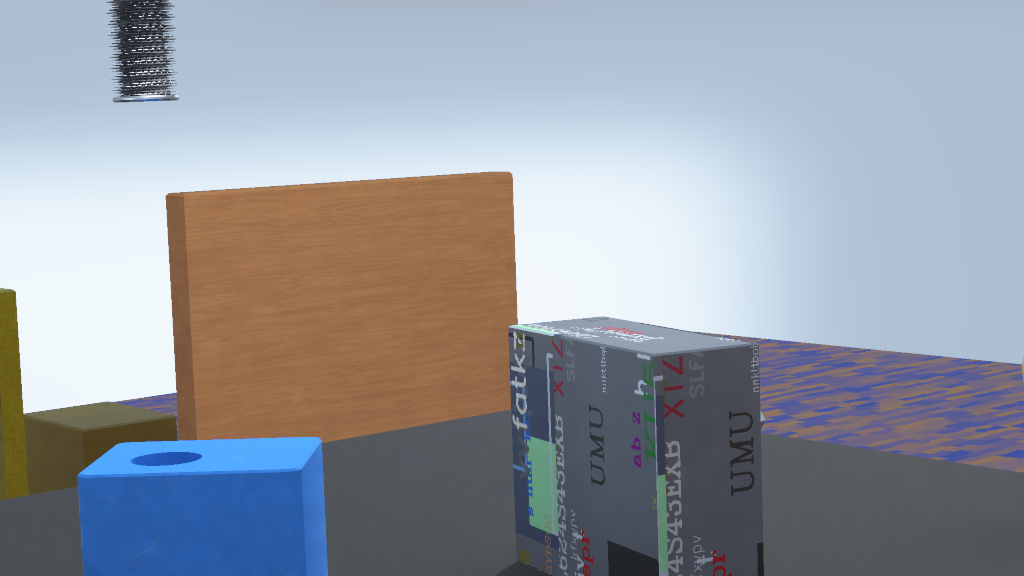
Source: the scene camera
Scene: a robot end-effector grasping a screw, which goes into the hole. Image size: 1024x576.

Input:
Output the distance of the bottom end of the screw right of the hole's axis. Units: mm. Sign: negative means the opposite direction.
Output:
0.0
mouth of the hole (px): (166, 458)
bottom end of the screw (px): (146, 101)
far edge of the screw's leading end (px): (146, 101)
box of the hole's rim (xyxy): [130, 451, 202, 465]
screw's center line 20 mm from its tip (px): (141, 14)
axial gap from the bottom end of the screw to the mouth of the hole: 84.6 mm
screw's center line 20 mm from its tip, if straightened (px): (141, 14)
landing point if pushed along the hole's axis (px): (166, 458)
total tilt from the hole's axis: 0°
